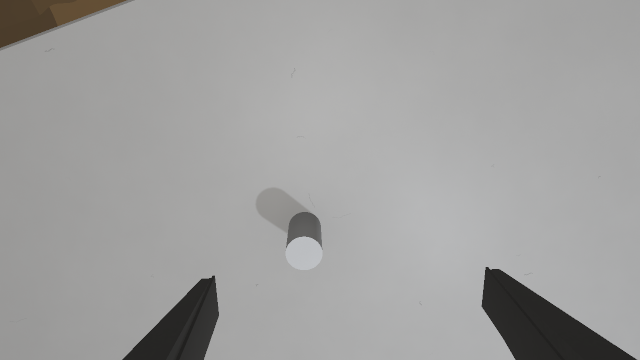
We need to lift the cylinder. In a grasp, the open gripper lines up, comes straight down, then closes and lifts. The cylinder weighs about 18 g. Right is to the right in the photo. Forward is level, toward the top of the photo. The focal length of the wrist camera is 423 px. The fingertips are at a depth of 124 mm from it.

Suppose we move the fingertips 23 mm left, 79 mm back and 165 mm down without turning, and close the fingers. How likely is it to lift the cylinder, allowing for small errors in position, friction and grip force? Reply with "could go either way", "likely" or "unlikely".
unlikely
